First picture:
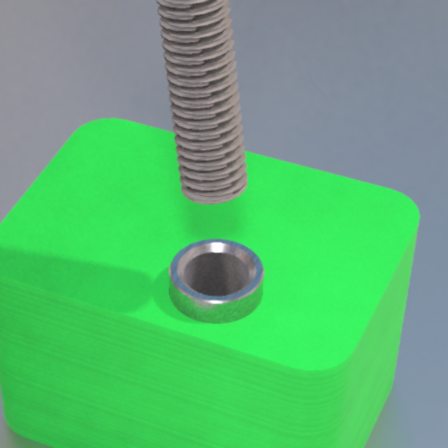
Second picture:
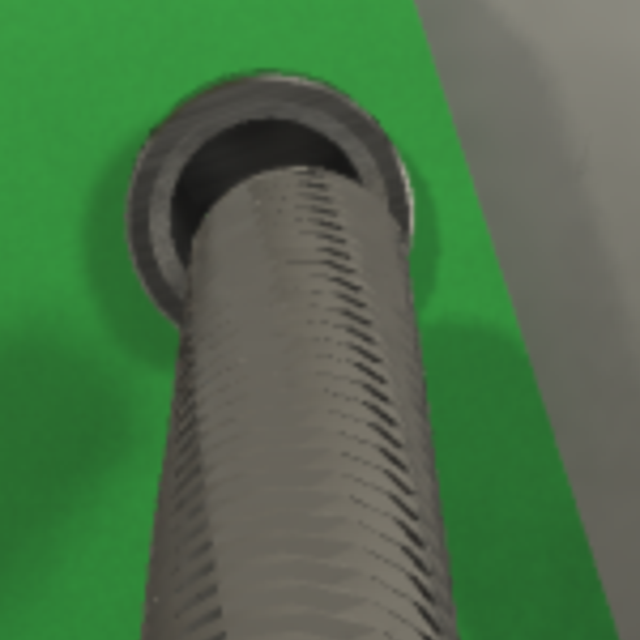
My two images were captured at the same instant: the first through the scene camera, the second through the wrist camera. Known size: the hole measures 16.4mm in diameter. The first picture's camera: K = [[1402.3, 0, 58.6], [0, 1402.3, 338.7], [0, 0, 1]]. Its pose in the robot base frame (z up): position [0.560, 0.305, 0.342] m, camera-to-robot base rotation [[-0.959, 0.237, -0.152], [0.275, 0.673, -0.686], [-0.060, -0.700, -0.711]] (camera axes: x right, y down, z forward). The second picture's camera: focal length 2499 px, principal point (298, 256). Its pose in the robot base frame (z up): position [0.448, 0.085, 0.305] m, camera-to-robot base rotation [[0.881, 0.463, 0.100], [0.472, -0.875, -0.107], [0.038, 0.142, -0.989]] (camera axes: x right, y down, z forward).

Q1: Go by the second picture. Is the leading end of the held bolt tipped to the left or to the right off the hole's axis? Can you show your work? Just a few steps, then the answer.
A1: Leading end at (298, 268)
50 mm back along its center line: (298, 589)
If it were straight, that would be at (336, 412)
The difference has a component of 36.4 px to the left
At about 19.43 px/mm, that's 36.4 / 19.43 = 1.9 mm
Its back end leans asin(1.9 / 50) = 2° that way, so its leading end points to the right
So: right
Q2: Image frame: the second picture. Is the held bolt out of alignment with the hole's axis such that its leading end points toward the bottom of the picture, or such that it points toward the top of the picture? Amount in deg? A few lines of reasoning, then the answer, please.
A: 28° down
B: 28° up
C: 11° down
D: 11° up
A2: Leading end at (298, 268)
50 mm back along its center line: (298, 589)
If it were straight, that would be at (336, 412)
The difference has a component of 181.1 px toward the bottom of the picture
At about 18.98 px/mm, that's 181.1 / 18.98 = 9.5 mm
Its back end leans asin(9.5 / 50) = 11° that way, so its leading end points toward the top of the picture
So: D
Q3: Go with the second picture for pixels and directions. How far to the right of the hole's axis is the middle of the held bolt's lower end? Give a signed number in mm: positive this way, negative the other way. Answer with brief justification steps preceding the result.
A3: Leading end at (298, 268), hole at (269, 220)
Gap along the axis ≈ 26.8 mm
Pushed straight in, it lands at (286, 220)
Its miss has a component of 16.3 px to the right
Scale that way ≈ 12.29 px/mm
Offset = 16.3 / 12.29 = 1.3 mm
So: 1.3
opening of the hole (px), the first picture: (216, 269)
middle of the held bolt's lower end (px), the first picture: (214, 188)
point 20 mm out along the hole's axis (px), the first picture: (218, 207)
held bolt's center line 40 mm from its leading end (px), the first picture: (196, 30)
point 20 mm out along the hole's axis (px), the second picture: (277, 255)
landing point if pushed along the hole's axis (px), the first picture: (212, 271)
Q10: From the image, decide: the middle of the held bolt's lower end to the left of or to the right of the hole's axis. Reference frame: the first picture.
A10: left
